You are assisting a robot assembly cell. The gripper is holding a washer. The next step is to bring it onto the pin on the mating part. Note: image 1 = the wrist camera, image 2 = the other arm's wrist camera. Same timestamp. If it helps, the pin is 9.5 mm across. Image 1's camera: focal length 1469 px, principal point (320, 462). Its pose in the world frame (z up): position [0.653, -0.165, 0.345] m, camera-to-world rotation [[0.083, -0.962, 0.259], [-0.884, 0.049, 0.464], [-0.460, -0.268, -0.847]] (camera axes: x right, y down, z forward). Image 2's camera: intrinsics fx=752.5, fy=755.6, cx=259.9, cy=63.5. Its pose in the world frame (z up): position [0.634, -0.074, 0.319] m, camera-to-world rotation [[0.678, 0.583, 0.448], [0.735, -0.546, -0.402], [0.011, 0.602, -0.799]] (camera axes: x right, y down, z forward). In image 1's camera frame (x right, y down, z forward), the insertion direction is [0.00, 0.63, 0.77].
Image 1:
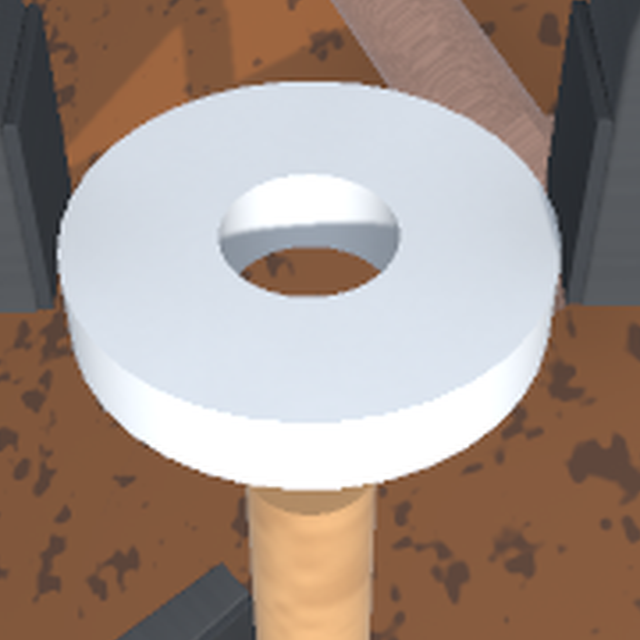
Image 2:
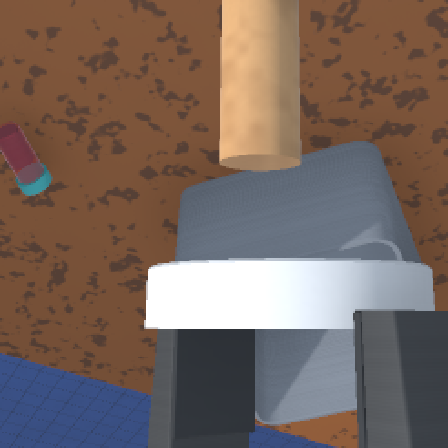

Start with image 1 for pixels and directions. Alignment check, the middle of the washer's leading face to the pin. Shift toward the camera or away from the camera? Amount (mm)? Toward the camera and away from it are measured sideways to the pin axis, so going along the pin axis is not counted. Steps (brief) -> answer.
Image 1: leading end at (310, 305), pin at (310, 462)
Image 2: leading end at (289, 268), pin at (260, 162)
Let g be the gap along the axis, d the offset away from image 1's camera, and s the offset to the right in image 1
s ≈ 0.1 mm
In image 1 it looks 10.6 mm out along the axis: 0.63 g + 0.77 d = 10.6
In image 2 it looks 11.9 mm out along the axis: 0.98 g + 0.11 d + 0.16 s = 11.9
Solving: g = 11.7 mm, d = 4.2 mm
Answer: 4.2 mm toward
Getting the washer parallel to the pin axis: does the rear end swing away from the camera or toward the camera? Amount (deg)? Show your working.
If it were straight, the washer would be seen about 45° from end-on
It's seen about 45° from end-on
Its rear end leans 45 - 45 = 0°
Answer: 0°
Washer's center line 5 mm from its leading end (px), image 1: (309, 249)
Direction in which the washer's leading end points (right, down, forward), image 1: [0.00, 0.63, 0.77]
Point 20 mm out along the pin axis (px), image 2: (260, 347)
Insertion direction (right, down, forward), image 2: [0.00, -0.95, 0.32]
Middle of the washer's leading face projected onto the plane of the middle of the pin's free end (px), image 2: (287, 167)
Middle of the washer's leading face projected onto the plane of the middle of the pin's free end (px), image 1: (311, 419)
